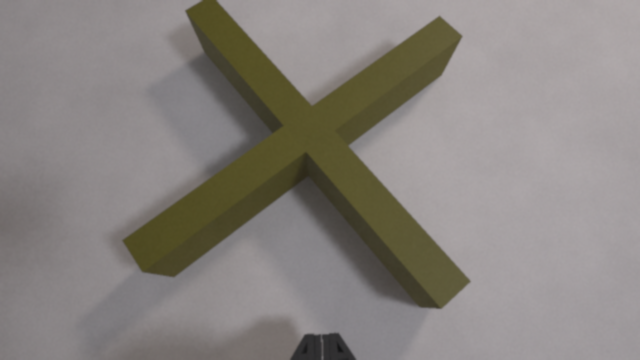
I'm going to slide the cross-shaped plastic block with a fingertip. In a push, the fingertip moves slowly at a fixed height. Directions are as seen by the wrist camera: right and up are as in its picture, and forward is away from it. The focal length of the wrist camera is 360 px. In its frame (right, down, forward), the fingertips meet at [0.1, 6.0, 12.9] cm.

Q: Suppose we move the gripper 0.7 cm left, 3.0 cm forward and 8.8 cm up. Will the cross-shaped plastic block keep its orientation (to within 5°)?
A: Yes

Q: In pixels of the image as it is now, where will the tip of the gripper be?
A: [305, 115]

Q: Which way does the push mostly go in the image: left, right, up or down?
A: up

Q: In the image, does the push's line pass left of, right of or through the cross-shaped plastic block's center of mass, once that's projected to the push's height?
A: Through it
